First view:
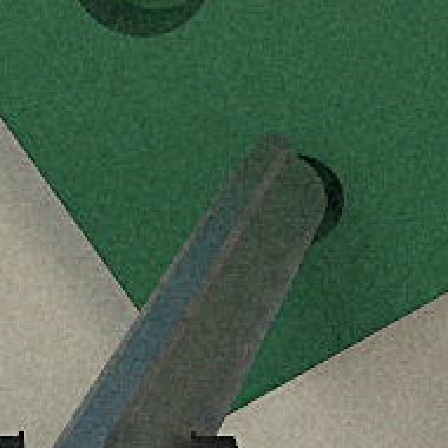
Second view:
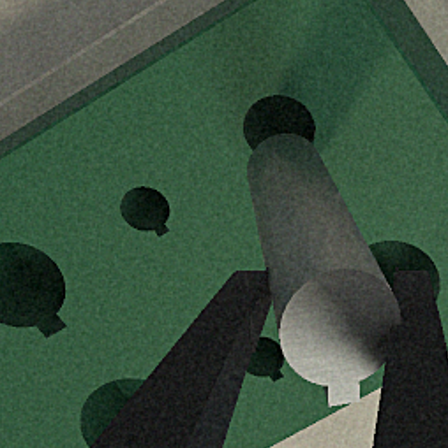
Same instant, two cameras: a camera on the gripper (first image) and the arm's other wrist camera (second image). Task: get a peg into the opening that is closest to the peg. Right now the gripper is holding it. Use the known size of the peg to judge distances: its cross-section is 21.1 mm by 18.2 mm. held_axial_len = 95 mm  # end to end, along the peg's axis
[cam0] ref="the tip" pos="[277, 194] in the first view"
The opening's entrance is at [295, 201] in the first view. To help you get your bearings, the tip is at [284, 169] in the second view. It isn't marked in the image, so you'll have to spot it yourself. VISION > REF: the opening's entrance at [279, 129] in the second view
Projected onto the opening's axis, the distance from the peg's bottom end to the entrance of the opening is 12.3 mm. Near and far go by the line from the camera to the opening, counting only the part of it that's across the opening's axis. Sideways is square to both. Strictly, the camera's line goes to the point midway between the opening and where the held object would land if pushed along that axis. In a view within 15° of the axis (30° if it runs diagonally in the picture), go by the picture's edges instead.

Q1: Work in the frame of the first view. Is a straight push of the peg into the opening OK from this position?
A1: Not yet. Tilt the peg's tail end 16° right and 10° towards the camera, pivoting on its tip. Roll it 32° counterclockwise, as seen from its tail end. Shift the peg 0.33 cm right and 0.58 cm away from the camera. Then guide it straight in.
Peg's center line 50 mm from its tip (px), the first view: [182, 361]
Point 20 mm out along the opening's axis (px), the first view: [296, 241]
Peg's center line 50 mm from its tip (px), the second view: [307, 233]
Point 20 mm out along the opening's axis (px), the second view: [263, 161]
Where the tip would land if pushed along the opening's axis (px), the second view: [293, 149]
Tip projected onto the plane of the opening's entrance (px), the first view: [277, 172]
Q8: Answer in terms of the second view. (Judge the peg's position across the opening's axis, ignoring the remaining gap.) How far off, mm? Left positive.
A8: -5.5 mm
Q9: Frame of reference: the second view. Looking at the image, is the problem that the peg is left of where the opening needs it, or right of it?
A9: It's right of it.
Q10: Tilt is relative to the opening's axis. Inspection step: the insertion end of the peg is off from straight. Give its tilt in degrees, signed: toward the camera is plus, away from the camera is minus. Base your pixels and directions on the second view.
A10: -16°
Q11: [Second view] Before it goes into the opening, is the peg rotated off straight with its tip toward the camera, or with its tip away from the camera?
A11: It's rotated with its tip away from the camera.
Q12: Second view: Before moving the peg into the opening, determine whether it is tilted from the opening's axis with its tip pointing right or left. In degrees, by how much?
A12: Left, 10°
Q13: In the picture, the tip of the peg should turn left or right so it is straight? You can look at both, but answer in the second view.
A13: right
